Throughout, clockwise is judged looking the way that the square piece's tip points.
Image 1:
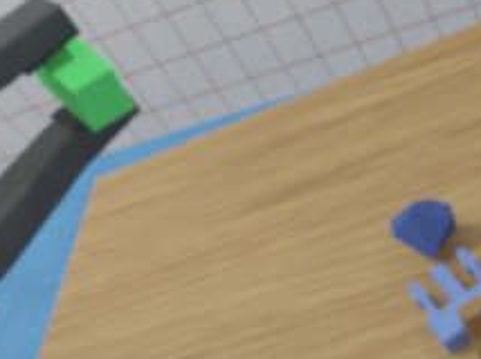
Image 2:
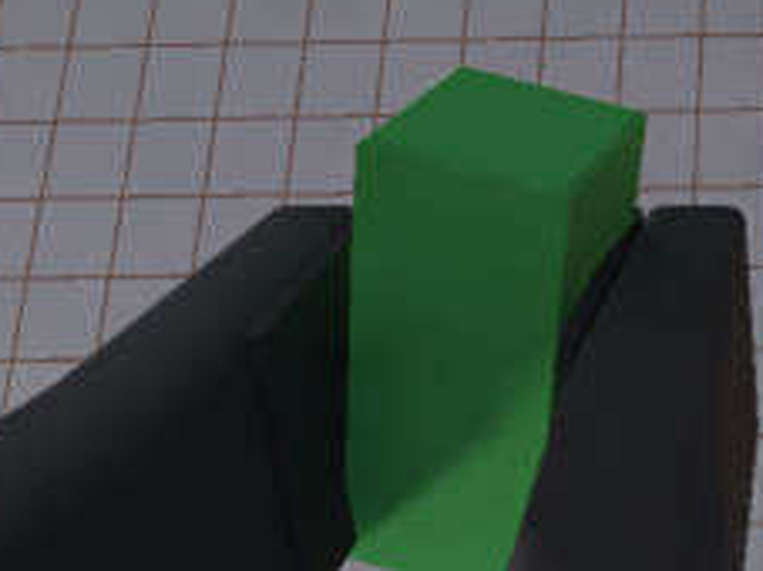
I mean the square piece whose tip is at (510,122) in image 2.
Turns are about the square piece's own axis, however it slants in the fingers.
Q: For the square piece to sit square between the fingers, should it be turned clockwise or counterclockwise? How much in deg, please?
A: 8° clockwise
